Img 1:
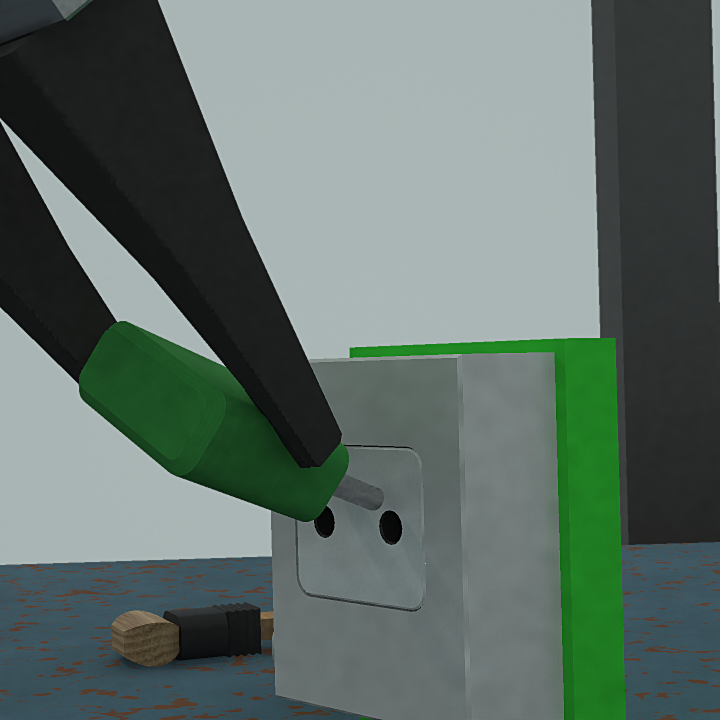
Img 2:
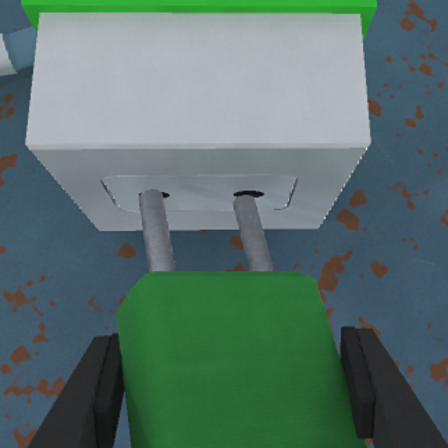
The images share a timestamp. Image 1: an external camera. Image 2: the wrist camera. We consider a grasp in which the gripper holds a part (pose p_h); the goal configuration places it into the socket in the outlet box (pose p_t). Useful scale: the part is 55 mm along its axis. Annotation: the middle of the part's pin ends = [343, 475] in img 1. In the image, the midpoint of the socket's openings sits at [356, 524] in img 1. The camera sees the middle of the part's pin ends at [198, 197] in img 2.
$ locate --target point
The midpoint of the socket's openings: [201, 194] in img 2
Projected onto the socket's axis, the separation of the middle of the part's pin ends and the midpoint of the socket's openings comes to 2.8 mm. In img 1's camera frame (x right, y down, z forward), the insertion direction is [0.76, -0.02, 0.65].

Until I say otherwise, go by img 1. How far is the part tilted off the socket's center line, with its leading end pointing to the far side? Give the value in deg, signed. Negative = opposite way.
+14

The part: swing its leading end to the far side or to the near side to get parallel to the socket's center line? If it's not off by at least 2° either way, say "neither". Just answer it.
Near side

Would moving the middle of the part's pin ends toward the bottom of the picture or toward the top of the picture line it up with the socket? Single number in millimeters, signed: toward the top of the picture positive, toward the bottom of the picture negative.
-9.3

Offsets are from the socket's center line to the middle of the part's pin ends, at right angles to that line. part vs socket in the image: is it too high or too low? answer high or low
high

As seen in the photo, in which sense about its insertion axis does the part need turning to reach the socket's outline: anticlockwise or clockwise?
anticlockwise

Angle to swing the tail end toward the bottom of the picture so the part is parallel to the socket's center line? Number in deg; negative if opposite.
+17

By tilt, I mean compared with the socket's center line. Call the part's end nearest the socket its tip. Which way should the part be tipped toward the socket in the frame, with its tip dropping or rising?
rising

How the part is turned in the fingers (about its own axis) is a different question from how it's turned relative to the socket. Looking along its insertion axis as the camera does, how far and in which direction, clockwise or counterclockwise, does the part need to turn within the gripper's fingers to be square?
It needs to turn 24° counterclockwise in the fingers.
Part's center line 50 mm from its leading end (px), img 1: [160, 400]
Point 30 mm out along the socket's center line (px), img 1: [226, 539]
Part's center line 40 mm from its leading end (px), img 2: [245, 416]
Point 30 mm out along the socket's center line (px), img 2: [199, 353]
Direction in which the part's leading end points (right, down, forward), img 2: [-0.23, -0.75, 0.62]
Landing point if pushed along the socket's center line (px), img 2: [198, 182]
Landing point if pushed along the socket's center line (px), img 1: [354, 474]

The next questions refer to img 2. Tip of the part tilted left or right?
Left

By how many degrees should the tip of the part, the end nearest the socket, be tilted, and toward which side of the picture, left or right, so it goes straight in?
11° to the right
